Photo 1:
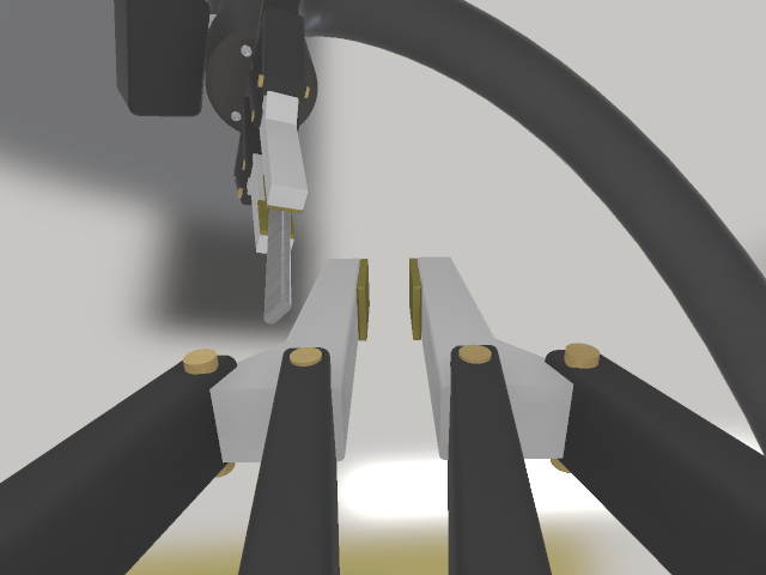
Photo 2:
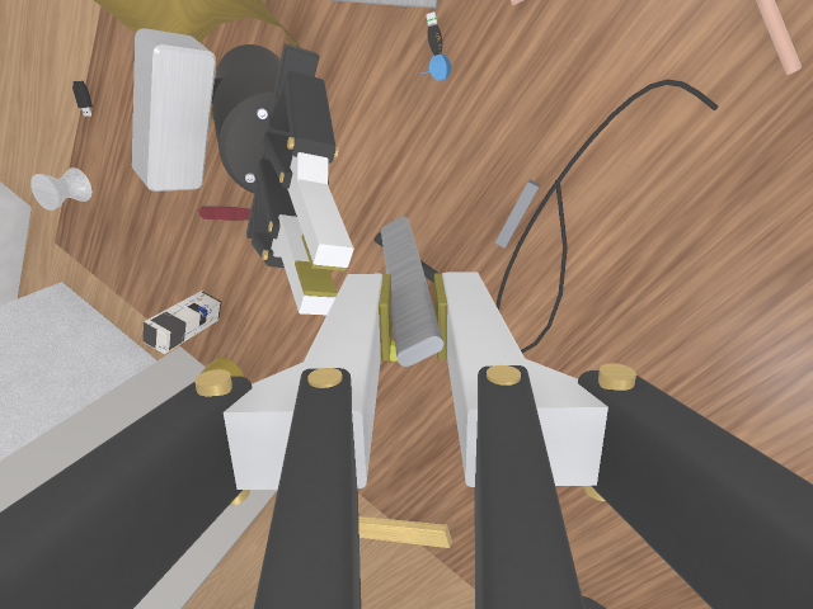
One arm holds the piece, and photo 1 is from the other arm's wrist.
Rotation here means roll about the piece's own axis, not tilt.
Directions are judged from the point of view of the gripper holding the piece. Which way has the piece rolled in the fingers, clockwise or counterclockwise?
Counterclockwise
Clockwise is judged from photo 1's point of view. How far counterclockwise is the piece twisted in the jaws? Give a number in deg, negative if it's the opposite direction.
-26.8
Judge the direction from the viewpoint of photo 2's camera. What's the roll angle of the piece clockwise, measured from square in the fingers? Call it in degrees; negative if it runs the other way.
-26.8
